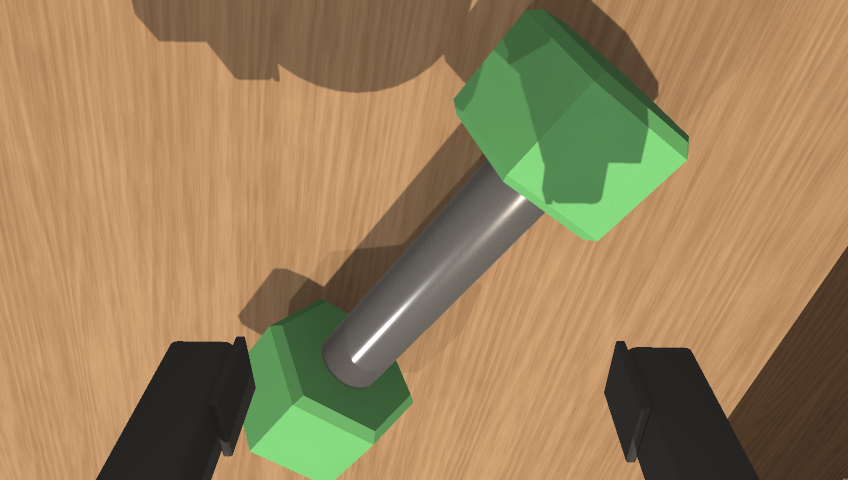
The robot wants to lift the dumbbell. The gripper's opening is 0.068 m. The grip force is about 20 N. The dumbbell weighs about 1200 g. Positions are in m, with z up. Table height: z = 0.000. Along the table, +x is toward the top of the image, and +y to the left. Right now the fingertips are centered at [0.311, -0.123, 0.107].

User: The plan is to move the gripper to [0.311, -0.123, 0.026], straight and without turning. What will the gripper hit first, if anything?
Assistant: The dumbbell

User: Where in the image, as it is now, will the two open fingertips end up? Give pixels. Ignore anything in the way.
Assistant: [321, 172] and [542, 175]

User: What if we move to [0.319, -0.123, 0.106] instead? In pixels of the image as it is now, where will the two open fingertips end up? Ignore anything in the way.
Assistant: [246, 325] and [614, 330]

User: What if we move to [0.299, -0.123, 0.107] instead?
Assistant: [262, 403] and [601, 408]
